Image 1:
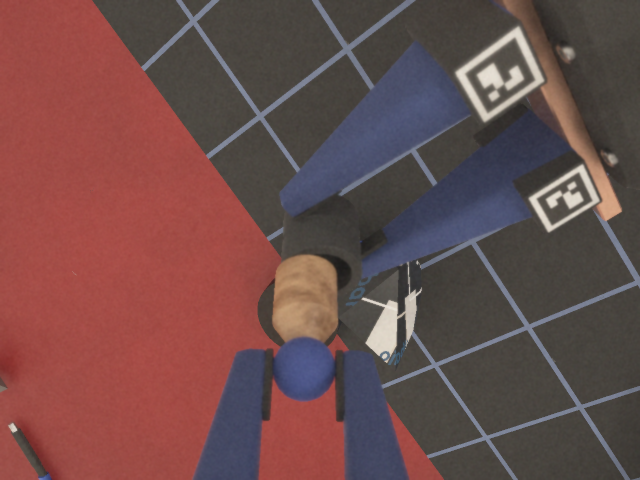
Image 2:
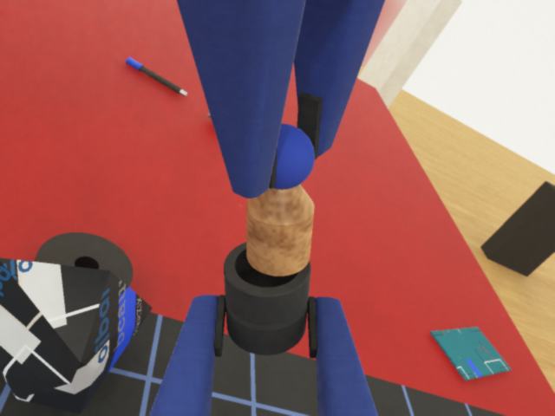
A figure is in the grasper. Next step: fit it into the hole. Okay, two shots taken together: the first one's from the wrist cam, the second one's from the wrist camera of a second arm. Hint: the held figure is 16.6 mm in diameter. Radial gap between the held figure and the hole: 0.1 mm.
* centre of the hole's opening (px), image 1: (321, 274)
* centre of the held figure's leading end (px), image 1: (306, 274)
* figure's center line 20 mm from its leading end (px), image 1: (304, 335)
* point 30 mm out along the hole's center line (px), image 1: (322, 370)
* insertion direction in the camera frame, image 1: [-0.01, -0.71, 0.70]
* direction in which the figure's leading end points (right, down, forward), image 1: [0.00, -0.71, 0.70]
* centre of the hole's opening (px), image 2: (267, 264)
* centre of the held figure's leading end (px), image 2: (278, 255)
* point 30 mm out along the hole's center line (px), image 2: (269, 162)
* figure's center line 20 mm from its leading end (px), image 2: (280, 191)
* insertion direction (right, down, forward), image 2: [-0.03, 0.82, 0.57]
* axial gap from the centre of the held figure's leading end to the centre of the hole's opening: 0.2 mm
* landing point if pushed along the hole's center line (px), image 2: (278, 256)
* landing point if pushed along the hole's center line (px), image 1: (306, 273)
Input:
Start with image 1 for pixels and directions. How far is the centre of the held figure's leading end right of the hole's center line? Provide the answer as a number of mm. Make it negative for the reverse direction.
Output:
-4.2
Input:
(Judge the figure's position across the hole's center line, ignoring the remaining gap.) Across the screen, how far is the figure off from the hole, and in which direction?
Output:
4.2 mm to the left
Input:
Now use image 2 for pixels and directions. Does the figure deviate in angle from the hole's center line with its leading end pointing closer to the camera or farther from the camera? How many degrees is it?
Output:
0°
